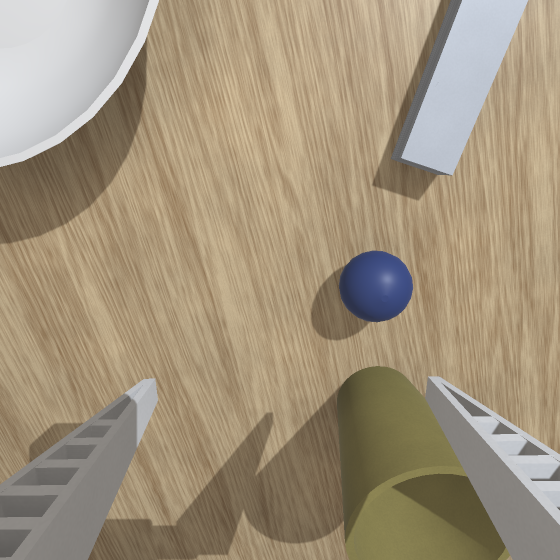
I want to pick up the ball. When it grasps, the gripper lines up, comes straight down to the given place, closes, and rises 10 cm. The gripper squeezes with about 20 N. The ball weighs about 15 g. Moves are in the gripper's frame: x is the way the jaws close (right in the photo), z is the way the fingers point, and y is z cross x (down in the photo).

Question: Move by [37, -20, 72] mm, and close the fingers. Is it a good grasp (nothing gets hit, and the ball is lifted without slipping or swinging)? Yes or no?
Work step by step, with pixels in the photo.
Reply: Open fingertips: [275, 267] and [448, 266]
Their height above the table: 22 mm
Way in: clear.
The fingers overlap it by 12 mm from their tips.
They meet a corner or a slope.
That's too steep for friction to hold.
Answer: No

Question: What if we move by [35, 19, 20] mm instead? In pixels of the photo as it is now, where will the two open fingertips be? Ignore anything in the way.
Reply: [272, 400] and [492, 398]

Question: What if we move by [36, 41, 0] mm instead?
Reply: [273, 492] and [517, 490]
